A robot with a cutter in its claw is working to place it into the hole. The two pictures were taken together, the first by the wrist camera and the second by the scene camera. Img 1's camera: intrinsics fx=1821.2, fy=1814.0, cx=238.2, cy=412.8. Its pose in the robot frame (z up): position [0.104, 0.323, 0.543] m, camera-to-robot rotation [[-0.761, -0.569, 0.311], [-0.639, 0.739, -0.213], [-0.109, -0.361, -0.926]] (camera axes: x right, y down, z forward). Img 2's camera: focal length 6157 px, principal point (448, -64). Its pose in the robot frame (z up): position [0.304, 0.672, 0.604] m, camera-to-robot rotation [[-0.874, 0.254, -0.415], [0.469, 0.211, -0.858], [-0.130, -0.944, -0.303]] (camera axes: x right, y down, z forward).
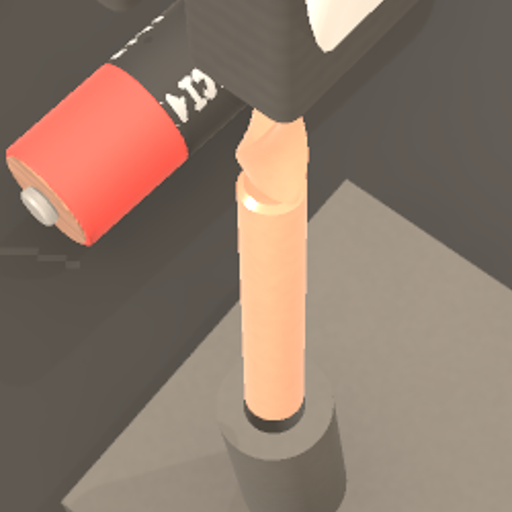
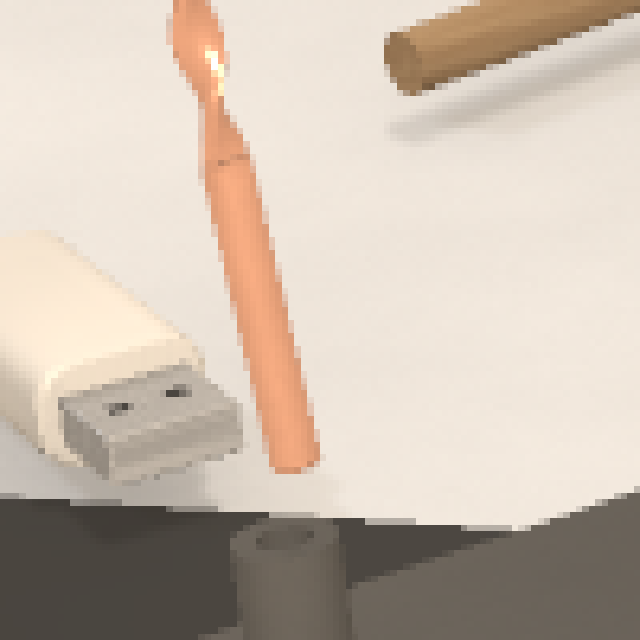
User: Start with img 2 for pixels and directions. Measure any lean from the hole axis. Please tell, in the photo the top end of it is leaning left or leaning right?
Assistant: left
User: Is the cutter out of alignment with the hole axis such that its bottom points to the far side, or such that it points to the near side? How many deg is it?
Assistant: 8° to the near side
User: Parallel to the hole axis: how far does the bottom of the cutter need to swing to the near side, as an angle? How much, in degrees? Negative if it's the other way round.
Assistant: -8
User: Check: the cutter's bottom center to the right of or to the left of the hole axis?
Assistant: right
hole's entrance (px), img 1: (274, 404)
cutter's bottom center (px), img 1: (274, 397)
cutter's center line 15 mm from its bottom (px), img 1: (272, 268)
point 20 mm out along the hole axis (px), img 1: (242, 276)
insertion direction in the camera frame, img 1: [0.11, 0.36, 0.93]
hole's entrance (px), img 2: (284, 538)
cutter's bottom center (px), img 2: (297, 467)
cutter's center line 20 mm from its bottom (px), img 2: (234, 201)
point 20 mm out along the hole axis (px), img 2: (245, 280)
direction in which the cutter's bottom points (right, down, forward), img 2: [0.22, 0.96, 0.17]
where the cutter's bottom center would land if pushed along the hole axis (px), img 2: (307, 536)
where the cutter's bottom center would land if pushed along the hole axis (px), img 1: (281, 427)
